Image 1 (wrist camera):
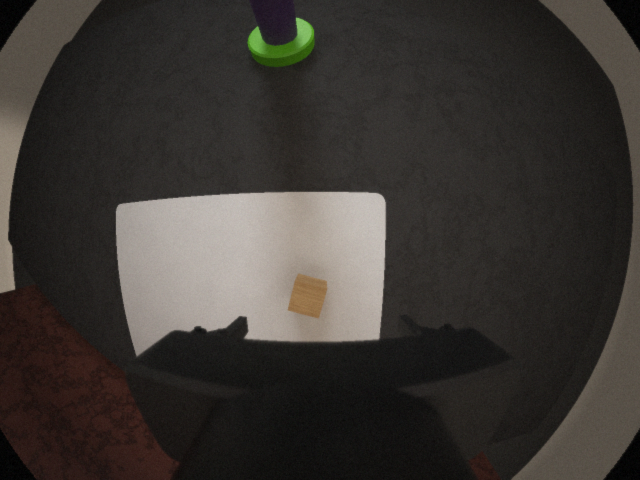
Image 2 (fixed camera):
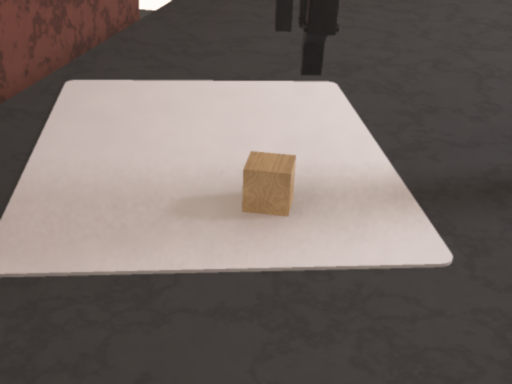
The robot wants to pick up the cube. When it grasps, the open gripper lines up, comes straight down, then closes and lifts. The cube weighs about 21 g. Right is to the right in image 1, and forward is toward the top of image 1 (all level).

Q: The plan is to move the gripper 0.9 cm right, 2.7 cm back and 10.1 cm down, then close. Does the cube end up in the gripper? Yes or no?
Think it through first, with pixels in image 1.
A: Open fingertips: (285, 309) and (375, 308)
Their height above the table: 1.5 cm
Way in: clear.
The fingers overlap it by 1.7 cm from their tips.
They only catch its edge, so the first finger pushes it aside.
Answer: No
